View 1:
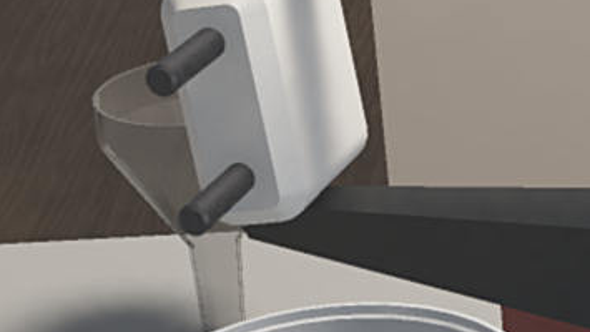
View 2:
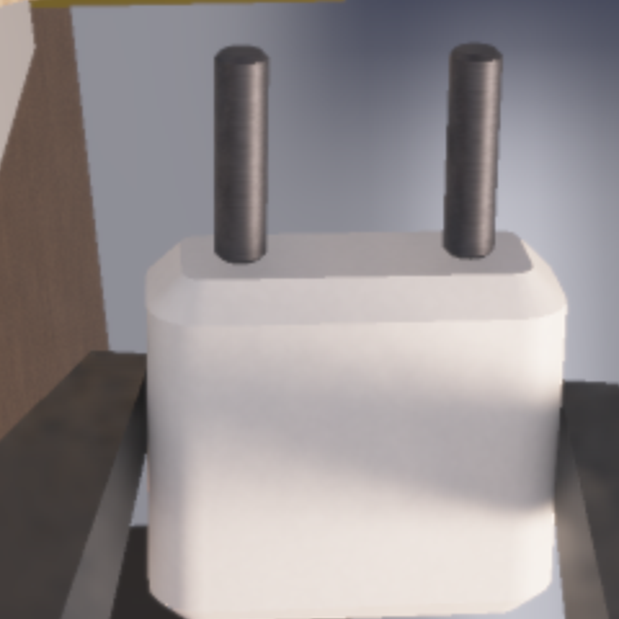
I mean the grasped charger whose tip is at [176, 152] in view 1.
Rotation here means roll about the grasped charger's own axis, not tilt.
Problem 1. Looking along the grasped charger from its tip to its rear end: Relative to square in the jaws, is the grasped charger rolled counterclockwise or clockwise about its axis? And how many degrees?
Counterclockwise, 7.7°
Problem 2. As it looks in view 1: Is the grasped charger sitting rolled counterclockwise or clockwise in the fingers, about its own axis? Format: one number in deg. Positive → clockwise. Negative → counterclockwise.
-7.7
